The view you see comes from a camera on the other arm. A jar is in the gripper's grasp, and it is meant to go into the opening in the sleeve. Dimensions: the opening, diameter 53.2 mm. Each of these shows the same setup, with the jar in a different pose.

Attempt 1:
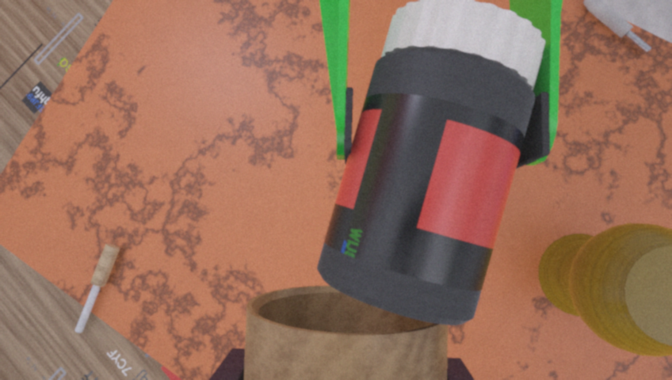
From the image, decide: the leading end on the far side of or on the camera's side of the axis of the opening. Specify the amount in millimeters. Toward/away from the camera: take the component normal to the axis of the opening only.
Camera's side, 13.2 mm
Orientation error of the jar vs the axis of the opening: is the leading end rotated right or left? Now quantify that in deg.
Left, 14 deg
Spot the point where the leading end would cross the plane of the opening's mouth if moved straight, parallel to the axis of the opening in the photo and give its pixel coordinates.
(390, 318)
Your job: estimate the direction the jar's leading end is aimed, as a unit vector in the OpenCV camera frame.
[-0.28, 0.96, -0.02]

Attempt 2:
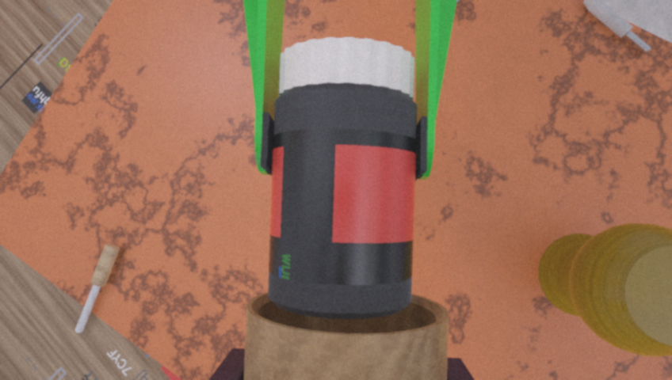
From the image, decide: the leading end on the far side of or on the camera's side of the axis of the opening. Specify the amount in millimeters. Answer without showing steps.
Far side, 0.8 mm
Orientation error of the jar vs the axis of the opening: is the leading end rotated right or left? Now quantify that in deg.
0 deg
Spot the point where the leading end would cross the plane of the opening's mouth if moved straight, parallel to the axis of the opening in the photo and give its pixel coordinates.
(339, 303)
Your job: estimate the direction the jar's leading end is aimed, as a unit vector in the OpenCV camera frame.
[-0.03, 1.00, -0.02]

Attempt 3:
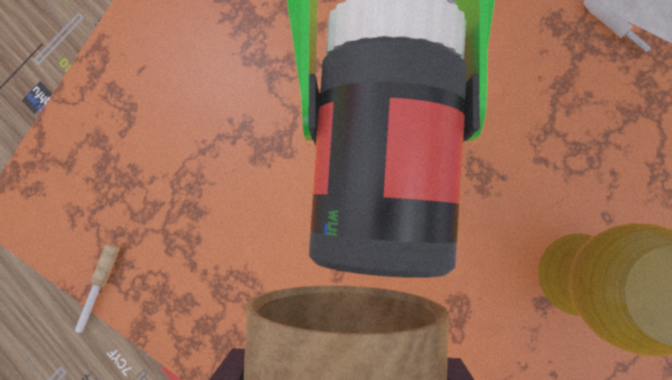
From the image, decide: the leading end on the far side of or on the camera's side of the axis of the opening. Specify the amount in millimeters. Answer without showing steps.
Camera's side, 1.7 mm
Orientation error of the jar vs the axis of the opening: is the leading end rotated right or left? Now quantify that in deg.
Left, 2 deg
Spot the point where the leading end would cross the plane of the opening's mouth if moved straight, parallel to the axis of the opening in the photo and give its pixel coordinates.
(379, 307)
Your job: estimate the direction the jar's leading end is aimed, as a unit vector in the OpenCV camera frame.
[-0.07, 1.00, -0.04]

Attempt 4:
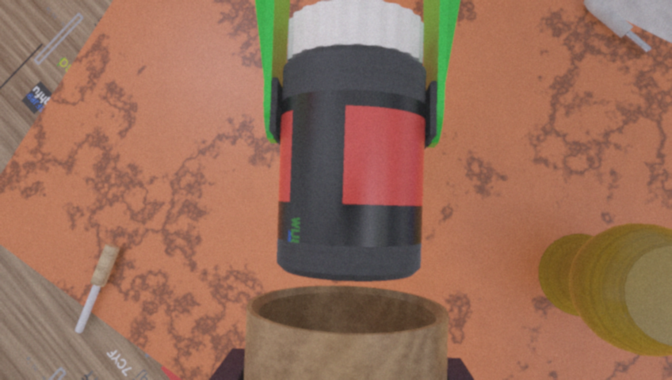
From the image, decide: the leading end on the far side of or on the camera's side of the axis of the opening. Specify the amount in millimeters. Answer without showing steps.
0.0 mm
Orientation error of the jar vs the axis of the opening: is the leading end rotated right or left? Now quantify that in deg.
0 deg
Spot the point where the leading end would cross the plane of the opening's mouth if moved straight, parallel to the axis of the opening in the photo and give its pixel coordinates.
(346, 304)
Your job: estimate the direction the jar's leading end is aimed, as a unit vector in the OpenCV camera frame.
[-0.03, 1.00, -0.02]

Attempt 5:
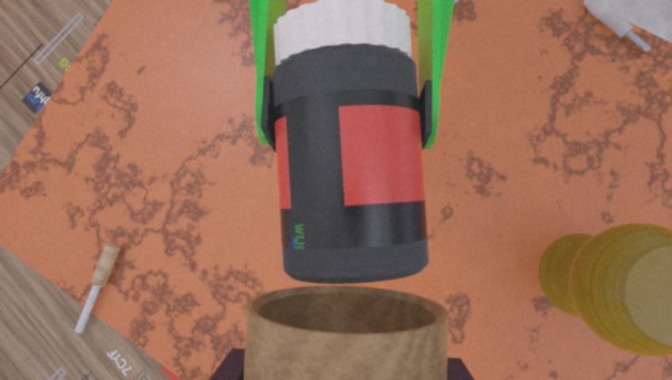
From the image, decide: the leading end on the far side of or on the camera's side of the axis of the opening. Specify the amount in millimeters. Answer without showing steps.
Camera's side, 1.3 mm
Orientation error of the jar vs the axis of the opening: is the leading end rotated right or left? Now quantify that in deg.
Right, 5 deg
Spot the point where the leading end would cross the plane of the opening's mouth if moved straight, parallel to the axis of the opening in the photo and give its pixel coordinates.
(355, 306)
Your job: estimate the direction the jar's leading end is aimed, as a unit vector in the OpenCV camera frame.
[0.06, 1.00, -0.03]

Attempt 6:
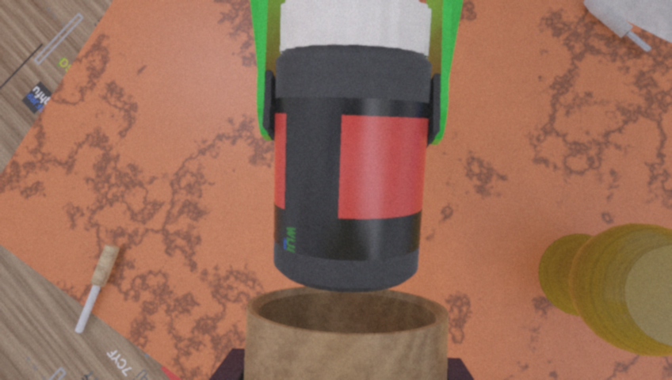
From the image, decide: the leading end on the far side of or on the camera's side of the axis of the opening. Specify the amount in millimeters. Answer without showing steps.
Camera's side, 0.1 mm
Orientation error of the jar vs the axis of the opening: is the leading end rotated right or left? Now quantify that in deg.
0 deg
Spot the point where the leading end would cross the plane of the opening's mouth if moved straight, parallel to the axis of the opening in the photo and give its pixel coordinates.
(344, 304)
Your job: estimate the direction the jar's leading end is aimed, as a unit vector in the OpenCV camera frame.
[-0.03, 0.99, 0.16]

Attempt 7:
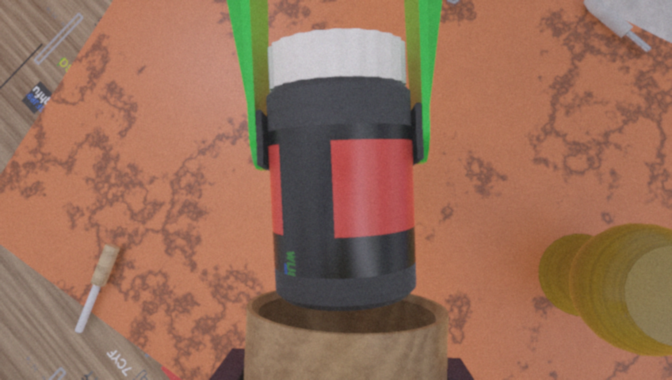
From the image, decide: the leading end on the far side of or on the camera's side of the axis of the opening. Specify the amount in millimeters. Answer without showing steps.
Far side, 3.4 mm
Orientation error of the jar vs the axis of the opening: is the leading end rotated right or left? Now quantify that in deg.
Right, 4 deg
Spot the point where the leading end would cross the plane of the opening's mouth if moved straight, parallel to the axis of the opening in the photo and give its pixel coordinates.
(345, 302)
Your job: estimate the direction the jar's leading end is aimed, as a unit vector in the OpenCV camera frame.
[0.04, 1.00, 0.05]

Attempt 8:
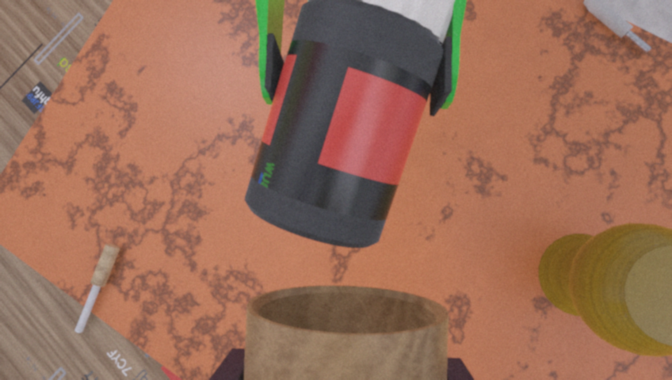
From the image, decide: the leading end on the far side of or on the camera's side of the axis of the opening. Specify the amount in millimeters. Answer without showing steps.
Far side, 2.8 mm
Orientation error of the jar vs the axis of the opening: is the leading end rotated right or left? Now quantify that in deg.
Left, 16 deg
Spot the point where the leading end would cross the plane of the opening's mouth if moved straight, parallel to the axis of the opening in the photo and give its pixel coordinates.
(308, 301)
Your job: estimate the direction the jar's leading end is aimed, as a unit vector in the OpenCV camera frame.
[-0.31, 0.94, 0.12]
